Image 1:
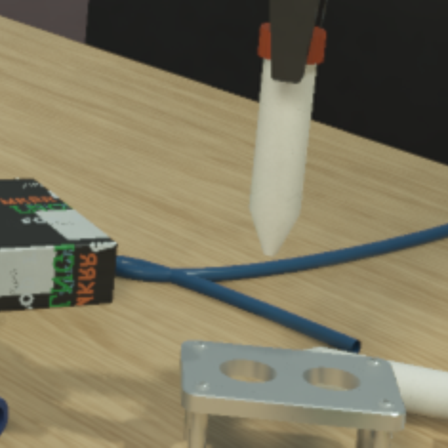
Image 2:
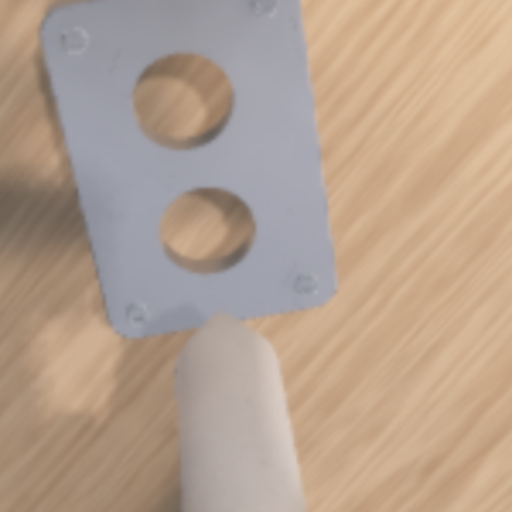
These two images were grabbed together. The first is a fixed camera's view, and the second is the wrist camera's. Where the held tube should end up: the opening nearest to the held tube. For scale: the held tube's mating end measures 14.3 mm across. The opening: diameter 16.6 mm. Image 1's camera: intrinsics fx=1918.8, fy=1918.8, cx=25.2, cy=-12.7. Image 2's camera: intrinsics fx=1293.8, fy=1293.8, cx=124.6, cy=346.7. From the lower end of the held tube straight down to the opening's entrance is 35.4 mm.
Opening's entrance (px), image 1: [248, 370]
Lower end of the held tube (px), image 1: [269, 253]
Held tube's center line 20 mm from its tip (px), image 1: [277, 185]
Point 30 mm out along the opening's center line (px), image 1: [258, 270]
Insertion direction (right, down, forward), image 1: [-0.08, 0.98, 0.19]
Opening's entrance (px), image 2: [207, 231]
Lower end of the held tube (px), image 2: [220, 322]
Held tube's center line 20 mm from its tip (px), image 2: [230, 398]
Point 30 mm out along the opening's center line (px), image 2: [217, 319]
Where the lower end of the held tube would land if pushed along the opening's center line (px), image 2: [207, 217]
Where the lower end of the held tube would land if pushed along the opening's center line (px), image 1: [257, 372]
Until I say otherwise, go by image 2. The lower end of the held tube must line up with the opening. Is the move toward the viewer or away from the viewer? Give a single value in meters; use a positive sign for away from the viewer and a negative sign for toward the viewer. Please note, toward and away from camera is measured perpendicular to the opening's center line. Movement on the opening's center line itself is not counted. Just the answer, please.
0.0027
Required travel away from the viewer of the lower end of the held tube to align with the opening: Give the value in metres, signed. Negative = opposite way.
0.0027
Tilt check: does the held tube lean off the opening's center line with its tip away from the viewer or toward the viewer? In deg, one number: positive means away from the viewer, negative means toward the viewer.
0
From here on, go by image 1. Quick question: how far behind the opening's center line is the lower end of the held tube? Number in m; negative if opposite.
-0.0003
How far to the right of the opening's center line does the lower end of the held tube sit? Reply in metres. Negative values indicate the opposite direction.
0.0027
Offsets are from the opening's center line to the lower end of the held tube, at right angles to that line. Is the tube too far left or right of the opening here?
right
